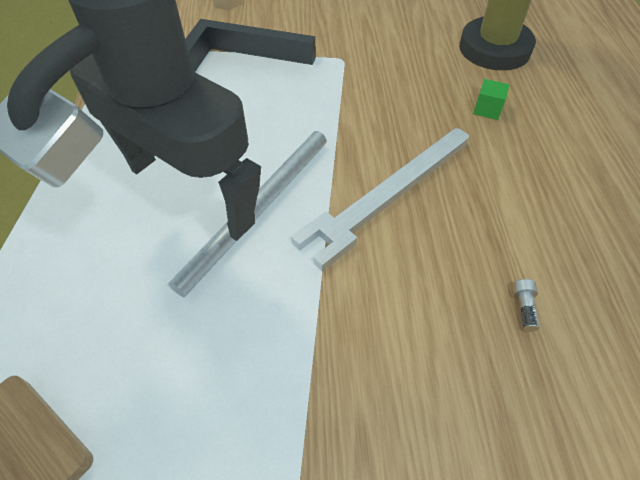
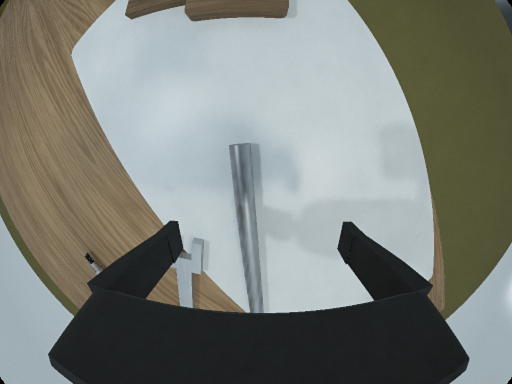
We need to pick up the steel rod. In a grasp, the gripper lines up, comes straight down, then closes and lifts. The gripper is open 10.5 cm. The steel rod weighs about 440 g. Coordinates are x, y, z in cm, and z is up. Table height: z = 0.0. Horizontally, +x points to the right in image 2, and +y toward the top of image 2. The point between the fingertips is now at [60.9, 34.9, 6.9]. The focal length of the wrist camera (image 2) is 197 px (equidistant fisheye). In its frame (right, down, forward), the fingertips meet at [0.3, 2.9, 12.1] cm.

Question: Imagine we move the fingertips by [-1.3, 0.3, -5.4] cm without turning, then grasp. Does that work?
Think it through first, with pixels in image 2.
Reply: Open fingertips: [189, 201] and [305, 201]
Their height above the table: 1.4 cm
Way in: clear.
The fingers overlap it by 0.4 cm from their tips.
They meet a corner or a slope.
That's too steep for friction to hold.
Answer: No.

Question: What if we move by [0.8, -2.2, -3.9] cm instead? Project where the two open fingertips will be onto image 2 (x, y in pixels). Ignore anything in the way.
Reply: [208, 233] and [328, 233]
